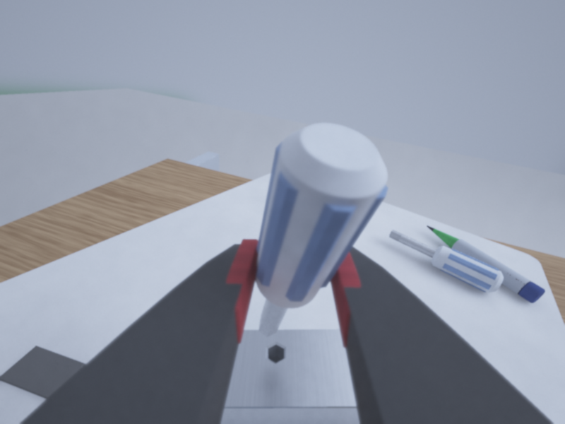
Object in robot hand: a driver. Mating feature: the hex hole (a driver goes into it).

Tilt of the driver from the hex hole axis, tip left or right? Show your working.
Tip at (267,326)
50 mm back along its center line: (291,265)
If it were straight, that would be at (261,227)
The difference has a component of 27.1 px right
At about 3.28 px/mm, that's 27.1 / 3.28 = 8.3 mm
Its back end leans asin(8.3 / 50) = 10° that way, so its tip points left
=> Left
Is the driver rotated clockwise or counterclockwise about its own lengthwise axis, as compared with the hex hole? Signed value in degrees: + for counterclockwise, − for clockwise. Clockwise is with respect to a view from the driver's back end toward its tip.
-3
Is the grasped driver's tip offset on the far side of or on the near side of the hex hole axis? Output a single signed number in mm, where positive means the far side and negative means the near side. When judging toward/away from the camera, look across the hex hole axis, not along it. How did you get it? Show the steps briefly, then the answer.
Tip at (267,326), hex hole at (275,352)
Gap along the axis ≈ 19.5 mm
Pushed straight in, it lands at (269,354)
Its miss has a component of 1.6 px to the near side
Scale that way ≈ 2.09 px/mm
Offset = 1.6 / 2.09 = 0.8 mm
=> -0.8
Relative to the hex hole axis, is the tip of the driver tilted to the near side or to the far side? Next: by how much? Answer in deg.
Far side, 19°
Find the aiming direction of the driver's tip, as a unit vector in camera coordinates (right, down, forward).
[-0.18, 0.66, 0.73]
